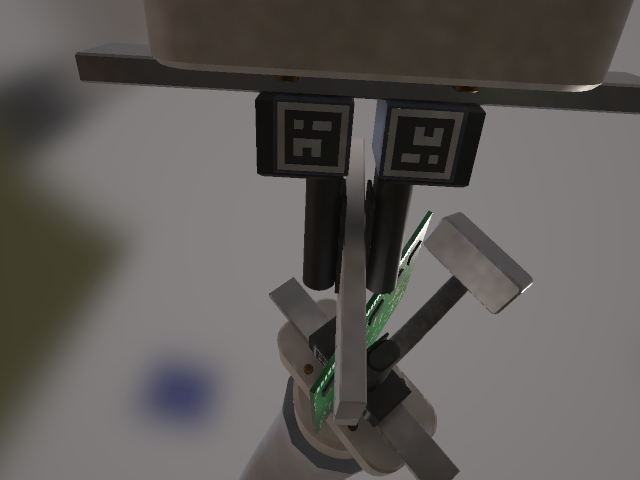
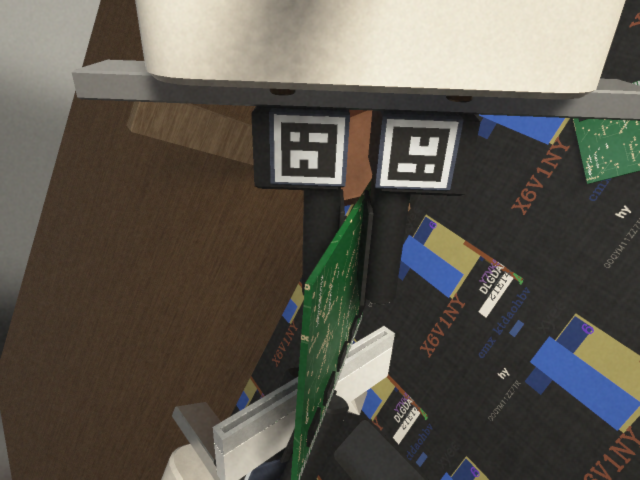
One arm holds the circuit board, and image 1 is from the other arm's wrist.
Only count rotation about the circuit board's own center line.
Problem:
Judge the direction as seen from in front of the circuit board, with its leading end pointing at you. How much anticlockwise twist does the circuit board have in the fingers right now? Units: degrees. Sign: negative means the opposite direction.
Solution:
17
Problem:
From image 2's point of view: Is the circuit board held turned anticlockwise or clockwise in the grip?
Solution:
clockwise
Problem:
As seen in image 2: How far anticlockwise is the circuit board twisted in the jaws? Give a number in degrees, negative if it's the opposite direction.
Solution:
-17
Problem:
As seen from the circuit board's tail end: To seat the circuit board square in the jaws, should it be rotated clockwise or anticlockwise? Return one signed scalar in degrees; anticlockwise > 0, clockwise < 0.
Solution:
17
